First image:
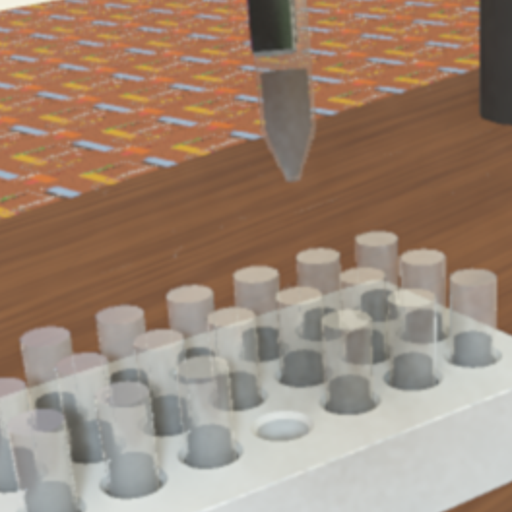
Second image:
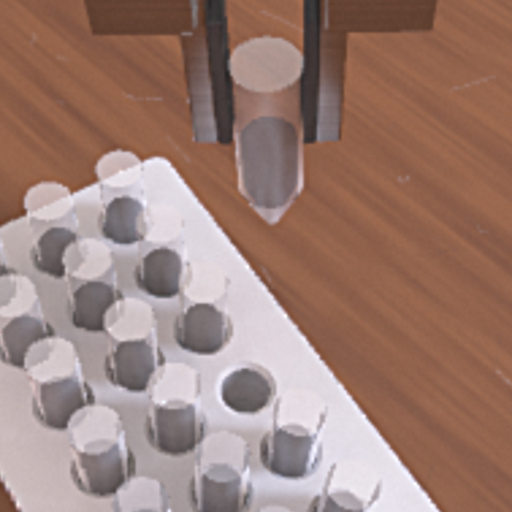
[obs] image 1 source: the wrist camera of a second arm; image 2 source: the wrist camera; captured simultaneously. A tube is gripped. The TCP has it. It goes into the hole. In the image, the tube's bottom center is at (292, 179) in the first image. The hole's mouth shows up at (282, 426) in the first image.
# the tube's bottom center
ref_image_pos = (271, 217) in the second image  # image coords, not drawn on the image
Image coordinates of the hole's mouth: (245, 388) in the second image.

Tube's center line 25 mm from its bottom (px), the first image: (282, 62)
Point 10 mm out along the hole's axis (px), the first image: (279, 388)
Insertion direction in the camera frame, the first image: [0.06, 0.89, 0.45]
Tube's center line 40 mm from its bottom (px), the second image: (266, 64)
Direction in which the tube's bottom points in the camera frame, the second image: [0.05, 0.46, 0.89]
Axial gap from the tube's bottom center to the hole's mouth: 62 mm
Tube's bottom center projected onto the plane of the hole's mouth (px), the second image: (255, 367)
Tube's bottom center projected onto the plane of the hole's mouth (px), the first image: (308, 429)
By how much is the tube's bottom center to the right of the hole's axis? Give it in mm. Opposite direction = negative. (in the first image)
+6
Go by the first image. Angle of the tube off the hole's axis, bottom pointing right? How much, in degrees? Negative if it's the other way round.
+1
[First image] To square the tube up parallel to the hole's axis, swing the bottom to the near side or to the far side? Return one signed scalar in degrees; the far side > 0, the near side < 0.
+5
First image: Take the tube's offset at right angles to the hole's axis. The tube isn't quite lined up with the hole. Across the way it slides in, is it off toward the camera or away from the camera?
toward
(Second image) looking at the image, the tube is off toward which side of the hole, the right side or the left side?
the right side
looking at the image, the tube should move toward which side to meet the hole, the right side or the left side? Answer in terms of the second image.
the left side
